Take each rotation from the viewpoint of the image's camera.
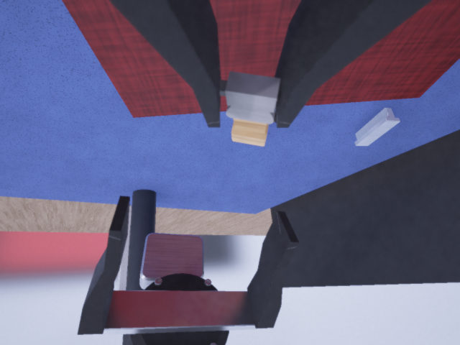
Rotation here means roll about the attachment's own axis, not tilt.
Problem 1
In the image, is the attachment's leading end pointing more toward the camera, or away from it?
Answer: Away
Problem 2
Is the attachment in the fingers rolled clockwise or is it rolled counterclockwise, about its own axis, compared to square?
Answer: Clockwise
